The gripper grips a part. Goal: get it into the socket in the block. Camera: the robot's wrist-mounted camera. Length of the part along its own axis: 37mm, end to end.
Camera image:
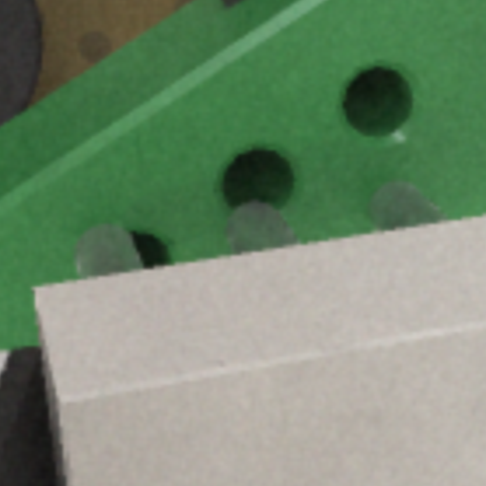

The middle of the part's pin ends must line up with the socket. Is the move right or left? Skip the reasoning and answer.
Right
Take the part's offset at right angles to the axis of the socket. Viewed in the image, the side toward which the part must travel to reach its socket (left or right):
Right
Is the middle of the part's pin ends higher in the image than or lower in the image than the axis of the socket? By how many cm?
0.28 cm lower
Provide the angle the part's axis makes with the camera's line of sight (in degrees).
23
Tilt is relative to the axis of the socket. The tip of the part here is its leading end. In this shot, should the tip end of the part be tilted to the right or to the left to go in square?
It should be tilted to the right.
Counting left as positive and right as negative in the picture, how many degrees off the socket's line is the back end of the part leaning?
-2°
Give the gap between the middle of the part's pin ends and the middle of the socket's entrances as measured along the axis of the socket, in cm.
0.24
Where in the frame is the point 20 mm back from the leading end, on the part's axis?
(317, 326)
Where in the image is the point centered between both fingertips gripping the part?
(367, 411)
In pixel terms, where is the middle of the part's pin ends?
(254, 229)
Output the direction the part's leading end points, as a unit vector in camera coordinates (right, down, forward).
[-0.29, -0.20, 0.94]
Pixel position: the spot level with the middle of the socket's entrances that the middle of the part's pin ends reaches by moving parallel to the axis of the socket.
(248, 220)
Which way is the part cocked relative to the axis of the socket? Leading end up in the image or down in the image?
Up
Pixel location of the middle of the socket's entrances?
(259, 186)
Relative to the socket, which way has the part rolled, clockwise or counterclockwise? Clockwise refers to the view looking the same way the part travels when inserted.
Clockwise
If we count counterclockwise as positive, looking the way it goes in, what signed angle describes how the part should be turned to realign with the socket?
28°
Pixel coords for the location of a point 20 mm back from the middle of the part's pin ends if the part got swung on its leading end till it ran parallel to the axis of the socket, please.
(307, 320)
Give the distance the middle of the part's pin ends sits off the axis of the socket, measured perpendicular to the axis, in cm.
0.30
